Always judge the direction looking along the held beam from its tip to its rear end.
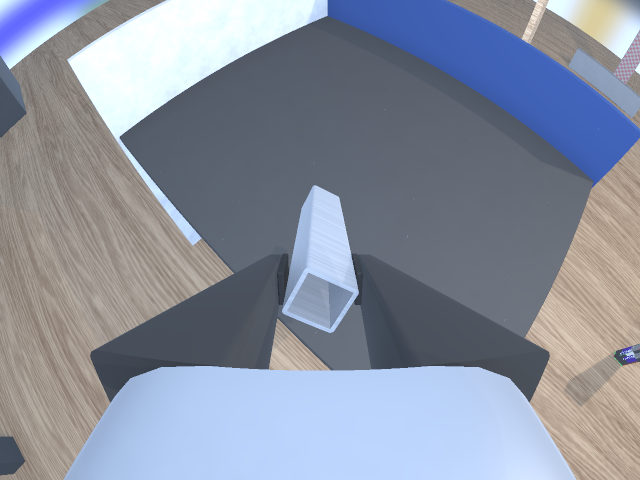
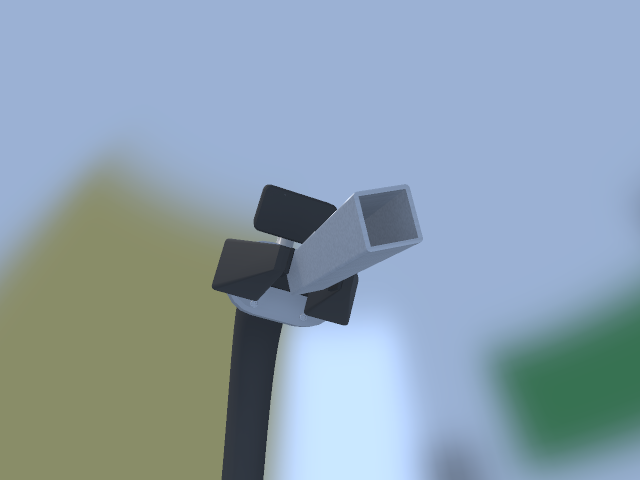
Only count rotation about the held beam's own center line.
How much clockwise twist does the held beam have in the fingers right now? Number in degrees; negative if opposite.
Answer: -27
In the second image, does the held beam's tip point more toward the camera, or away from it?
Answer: Toward
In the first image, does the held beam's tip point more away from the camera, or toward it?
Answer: Away
